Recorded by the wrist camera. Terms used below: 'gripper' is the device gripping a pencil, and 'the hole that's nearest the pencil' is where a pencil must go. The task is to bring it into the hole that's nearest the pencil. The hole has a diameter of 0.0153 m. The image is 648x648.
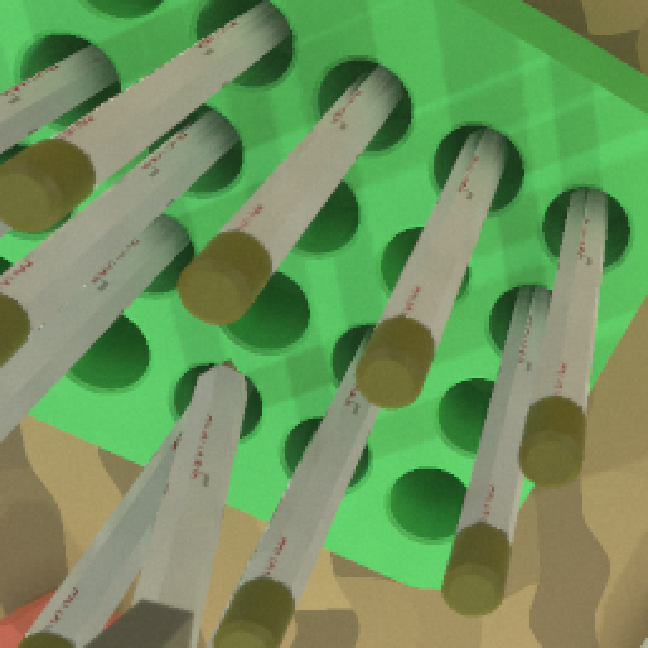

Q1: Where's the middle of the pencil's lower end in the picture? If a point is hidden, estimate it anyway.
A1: x=229, y=361

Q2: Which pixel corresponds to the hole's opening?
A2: x=263, y=310

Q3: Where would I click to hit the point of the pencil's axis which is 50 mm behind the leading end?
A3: x=200, y=478

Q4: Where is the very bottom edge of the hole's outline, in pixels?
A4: x=271, y=351

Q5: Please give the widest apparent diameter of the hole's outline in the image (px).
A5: 93 px

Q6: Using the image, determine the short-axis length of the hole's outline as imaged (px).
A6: 79 px

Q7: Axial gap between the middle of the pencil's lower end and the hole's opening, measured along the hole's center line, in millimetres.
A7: 21.9 mm

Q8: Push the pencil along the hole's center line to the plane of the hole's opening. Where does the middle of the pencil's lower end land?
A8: x=260, y=316

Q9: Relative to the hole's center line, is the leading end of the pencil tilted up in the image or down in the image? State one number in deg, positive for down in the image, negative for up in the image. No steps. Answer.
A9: 2

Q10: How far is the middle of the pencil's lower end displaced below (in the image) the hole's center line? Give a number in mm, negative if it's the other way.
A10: 1.1

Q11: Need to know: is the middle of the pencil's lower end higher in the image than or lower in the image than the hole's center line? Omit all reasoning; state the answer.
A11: lower

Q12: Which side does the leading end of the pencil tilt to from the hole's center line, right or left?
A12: left

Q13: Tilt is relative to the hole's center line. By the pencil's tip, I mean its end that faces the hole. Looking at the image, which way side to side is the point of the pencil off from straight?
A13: Left
